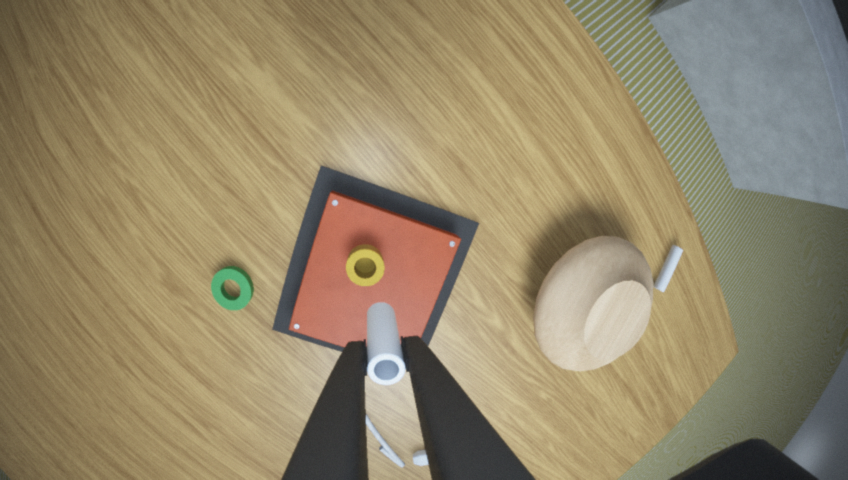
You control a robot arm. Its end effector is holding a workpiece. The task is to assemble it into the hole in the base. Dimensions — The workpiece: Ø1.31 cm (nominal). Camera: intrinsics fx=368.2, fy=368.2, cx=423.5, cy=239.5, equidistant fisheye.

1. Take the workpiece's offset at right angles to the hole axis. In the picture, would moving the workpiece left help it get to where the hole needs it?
Yes
